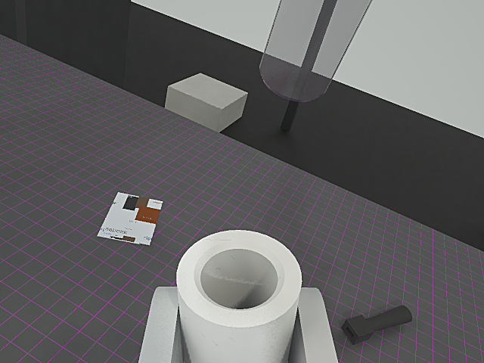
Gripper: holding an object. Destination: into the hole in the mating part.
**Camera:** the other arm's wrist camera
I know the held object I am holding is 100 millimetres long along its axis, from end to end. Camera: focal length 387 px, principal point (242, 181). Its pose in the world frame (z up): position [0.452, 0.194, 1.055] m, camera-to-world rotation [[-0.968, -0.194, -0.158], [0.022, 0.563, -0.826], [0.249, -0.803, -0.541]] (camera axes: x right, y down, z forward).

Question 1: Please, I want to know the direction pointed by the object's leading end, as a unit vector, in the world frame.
[-0.02, -0.32, -0.95]
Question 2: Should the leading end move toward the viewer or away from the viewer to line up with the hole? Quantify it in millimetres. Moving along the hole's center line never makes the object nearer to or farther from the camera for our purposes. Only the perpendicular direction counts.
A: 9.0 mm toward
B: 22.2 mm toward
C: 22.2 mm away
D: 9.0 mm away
B
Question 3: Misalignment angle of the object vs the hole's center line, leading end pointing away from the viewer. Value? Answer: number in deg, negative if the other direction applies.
16.9
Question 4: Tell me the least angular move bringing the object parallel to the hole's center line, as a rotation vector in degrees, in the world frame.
[18, 11, -4]
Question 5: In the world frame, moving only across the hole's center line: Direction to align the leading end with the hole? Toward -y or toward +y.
+y
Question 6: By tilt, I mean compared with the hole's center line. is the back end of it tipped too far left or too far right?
right
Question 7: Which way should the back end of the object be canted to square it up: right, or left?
It should be canted left.
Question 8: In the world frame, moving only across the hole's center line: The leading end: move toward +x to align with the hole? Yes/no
Yes
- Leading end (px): (292, 79)
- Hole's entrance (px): (239, 272)
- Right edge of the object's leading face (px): (322, 87)
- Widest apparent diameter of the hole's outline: 78 px
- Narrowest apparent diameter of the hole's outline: 60 px
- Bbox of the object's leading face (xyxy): [261, 59, 322, 101]
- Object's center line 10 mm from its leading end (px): (312, 30)
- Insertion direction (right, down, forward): [-0.03, 0.82, 0.58]
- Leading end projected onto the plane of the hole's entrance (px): (279, 198)
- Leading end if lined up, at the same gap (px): (244, 135)
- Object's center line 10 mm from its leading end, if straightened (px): (298, 21)
